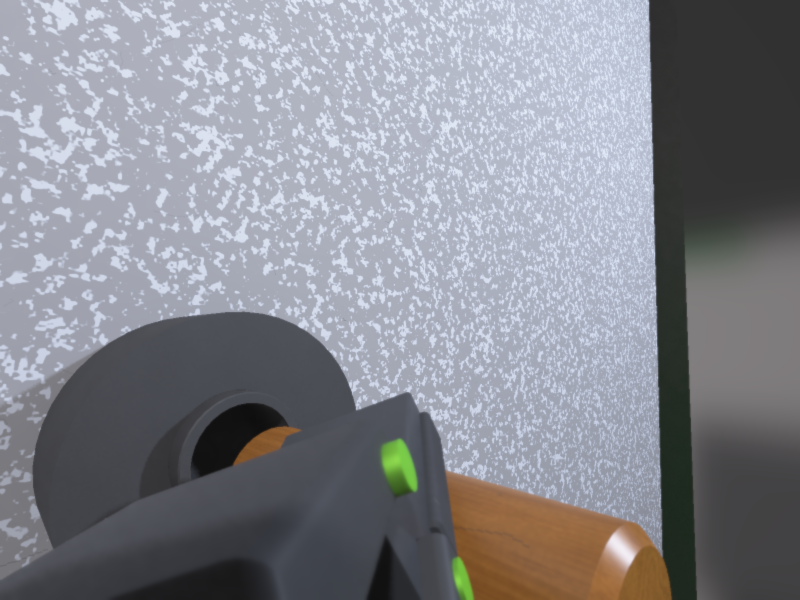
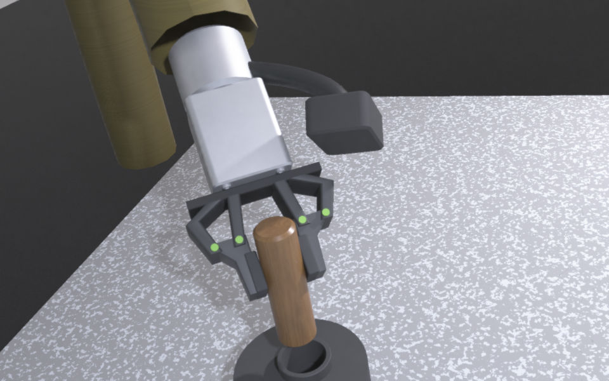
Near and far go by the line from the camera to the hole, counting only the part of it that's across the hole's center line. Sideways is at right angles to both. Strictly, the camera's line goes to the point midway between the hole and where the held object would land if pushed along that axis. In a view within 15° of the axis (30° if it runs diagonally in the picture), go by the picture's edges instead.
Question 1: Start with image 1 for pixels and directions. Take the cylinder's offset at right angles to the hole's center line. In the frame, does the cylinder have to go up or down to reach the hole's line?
It has to go up in the frame.
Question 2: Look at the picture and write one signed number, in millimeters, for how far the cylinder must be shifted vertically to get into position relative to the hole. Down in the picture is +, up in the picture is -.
-1.8 mm
